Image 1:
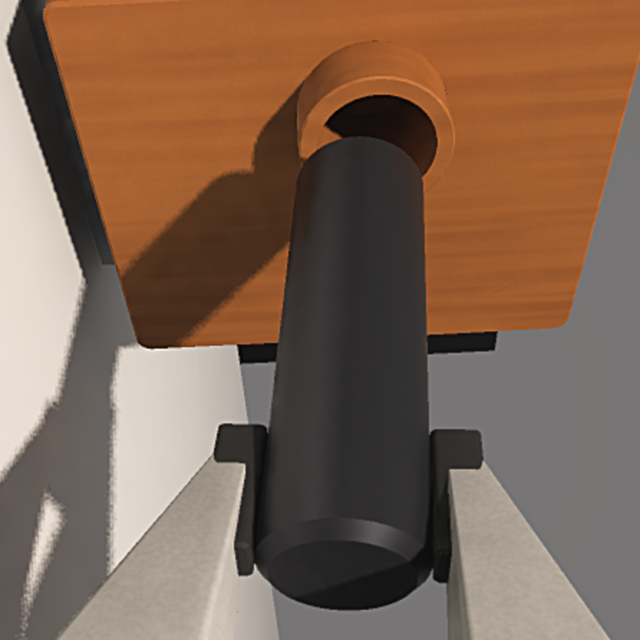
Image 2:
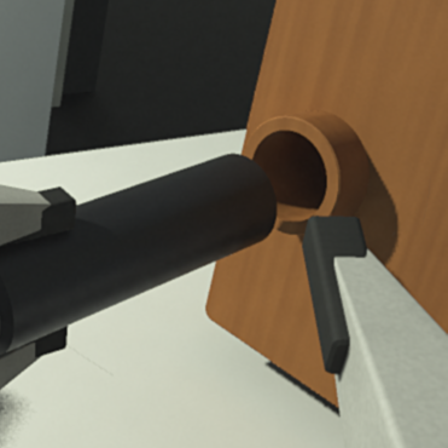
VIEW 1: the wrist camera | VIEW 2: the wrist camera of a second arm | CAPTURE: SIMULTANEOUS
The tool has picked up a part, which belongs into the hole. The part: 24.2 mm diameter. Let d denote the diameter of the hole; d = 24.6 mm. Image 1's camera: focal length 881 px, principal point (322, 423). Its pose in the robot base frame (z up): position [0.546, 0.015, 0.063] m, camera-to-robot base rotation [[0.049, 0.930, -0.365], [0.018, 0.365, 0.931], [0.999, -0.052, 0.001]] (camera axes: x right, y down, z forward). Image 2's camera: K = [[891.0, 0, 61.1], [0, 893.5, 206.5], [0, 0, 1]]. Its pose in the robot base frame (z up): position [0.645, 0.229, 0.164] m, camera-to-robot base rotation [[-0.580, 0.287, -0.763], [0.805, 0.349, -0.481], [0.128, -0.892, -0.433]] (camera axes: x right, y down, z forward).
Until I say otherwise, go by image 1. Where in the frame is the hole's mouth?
(376, 149)
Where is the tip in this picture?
(360, 184)
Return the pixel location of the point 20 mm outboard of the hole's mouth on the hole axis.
(385, 213)
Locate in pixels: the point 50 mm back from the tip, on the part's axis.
(351, 385)
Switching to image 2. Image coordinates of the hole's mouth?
(287, 176)
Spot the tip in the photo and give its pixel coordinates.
(245, 197)
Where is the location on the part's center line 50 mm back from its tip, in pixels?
(97, 254)
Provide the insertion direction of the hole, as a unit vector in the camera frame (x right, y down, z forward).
[0.78, -0.18, 0.60]
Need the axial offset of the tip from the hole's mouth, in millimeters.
13.6 mm
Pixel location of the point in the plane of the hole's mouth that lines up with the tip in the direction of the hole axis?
(278, 188)
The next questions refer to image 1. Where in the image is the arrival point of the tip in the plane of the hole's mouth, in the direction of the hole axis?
(355, 142)
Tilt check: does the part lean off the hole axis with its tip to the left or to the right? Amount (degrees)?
Right, 5°
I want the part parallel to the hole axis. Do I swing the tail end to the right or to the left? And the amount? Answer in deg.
Right, 5°
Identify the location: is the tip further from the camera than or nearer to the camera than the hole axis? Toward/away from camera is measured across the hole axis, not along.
Nearer
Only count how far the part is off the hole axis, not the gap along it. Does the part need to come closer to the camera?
No.
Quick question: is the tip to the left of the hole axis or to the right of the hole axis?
Left
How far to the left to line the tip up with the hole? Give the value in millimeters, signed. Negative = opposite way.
-4.1
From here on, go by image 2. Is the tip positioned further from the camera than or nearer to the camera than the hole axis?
Further
